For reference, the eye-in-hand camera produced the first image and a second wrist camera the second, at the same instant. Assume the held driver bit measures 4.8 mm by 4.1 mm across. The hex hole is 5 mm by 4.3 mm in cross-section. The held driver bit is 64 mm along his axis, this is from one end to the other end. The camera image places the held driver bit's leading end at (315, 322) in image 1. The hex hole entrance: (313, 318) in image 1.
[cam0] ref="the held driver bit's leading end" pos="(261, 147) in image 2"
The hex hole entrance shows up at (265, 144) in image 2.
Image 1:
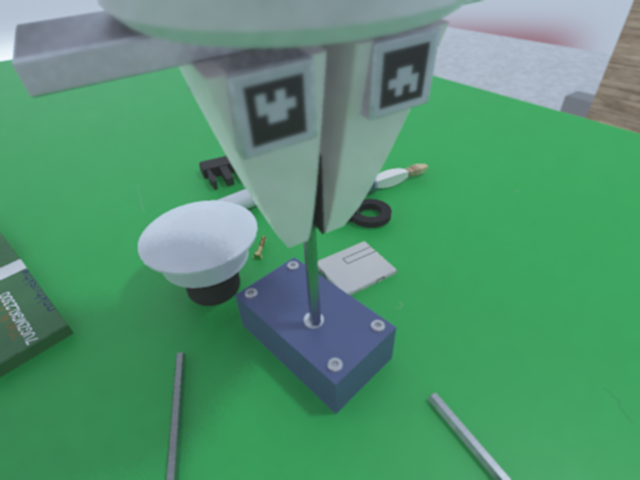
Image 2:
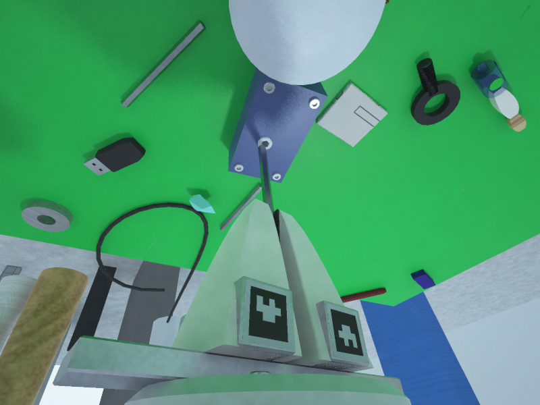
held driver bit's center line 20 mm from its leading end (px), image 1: (313, 289)
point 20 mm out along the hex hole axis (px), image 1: (311, 285)
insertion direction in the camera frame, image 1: [0.04, 0.78, 0.62]
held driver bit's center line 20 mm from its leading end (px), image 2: (264, 169)
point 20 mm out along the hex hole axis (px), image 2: (268, 165)
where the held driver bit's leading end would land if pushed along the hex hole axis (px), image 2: (261, 147)
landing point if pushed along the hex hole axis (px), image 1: (315, 323)

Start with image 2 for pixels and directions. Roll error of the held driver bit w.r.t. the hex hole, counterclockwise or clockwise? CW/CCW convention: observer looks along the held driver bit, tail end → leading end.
clockwise

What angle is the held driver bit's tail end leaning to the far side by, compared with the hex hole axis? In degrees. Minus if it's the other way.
0

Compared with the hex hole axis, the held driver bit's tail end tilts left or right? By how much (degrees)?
0°

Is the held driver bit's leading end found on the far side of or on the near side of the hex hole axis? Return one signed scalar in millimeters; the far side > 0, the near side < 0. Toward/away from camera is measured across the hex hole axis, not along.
1.8

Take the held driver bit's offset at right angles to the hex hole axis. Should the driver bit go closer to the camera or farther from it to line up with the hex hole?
Closer
